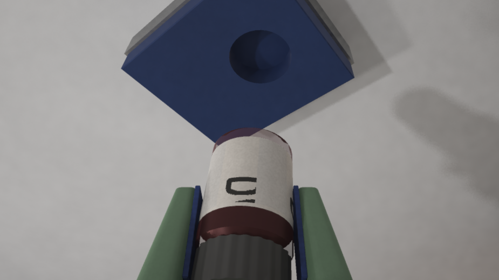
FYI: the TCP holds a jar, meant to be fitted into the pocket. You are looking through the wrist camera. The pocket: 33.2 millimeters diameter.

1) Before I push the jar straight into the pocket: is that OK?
Not yet. Swing the jar's tail end 2° to the right, pivoting on its leading end. Shift the jar 1.8 mm to the right and 4.3 mm away from the viewer. Then guide it straight in.

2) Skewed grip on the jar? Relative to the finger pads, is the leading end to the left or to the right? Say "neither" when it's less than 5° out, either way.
neither
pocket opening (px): (260, 58)
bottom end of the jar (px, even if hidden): (252, 152)
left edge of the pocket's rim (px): (229, 57)
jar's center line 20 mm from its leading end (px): (248, 195)
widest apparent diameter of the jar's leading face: 68 px
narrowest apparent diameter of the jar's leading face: 46 px
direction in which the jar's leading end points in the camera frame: [0.06, -0.70, 0.71]

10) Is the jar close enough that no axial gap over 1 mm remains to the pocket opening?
no
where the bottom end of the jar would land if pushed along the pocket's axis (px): (257, 51)
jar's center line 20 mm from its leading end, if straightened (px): (251, 195)
